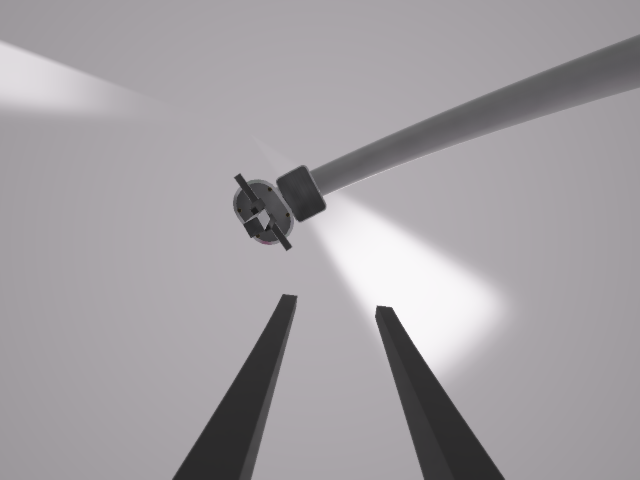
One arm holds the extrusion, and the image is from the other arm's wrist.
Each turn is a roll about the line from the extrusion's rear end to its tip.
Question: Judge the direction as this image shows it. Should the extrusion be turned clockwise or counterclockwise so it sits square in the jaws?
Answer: Counterclockwise
